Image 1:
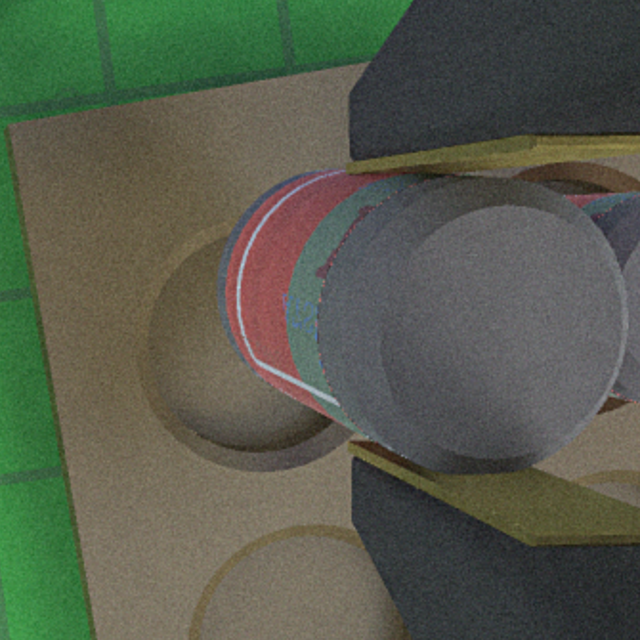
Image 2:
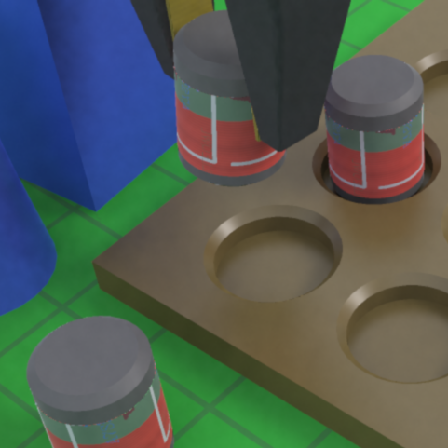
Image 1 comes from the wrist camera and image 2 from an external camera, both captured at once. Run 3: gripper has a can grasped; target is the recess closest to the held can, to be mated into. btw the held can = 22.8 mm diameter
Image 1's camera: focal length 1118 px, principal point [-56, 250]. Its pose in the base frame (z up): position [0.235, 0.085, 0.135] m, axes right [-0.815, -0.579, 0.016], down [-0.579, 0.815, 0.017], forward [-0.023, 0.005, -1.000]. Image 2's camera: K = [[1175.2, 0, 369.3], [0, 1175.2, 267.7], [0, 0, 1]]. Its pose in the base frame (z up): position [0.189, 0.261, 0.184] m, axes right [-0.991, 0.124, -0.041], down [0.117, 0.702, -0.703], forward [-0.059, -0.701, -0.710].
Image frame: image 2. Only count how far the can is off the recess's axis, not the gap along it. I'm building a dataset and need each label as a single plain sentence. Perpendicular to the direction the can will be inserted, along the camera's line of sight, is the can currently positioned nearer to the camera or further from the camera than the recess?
It is positioned further from the camera.
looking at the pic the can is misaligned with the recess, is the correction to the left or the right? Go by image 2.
to the right
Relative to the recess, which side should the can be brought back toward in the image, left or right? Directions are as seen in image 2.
Right
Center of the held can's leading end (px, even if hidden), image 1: [319, 282]
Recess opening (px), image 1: [262, 343]
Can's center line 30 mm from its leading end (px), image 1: [498, 332]
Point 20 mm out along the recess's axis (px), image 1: [321, 363]
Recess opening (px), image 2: [273, 251]
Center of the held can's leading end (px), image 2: [232, 157]
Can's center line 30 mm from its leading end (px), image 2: [232, 38]
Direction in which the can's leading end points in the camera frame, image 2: [-0.08, 0.70, 0.71]
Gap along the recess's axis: 23.0 mm
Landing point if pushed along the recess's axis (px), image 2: [245, 235]
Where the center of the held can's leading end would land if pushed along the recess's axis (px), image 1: [252, 273]
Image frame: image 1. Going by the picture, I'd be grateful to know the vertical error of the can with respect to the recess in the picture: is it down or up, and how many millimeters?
Up, 8.0 mm
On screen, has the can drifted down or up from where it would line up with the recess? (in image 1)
Up
